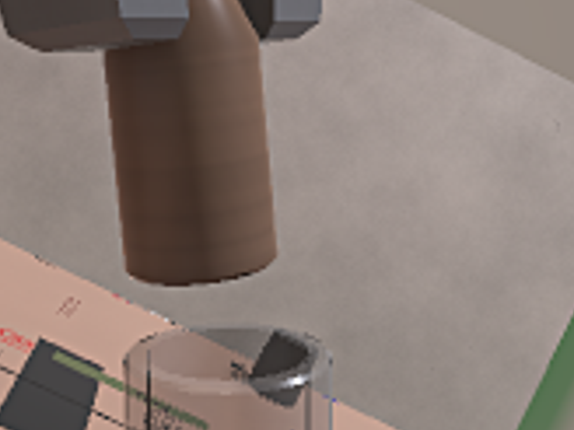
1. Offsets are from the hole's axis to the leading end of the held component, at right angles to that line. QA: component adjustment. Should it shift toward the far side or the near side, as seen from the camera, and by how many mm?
Near side, 1.7 mm

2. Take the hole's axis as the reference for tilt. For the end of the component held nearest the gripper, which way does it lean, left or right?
left

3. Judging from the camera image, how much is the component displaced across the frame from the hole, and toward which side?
2.2 mm toward the left

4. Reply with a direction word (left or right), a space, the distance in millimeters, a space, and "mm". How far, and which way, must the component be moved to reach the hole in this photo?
right 2.2 mm
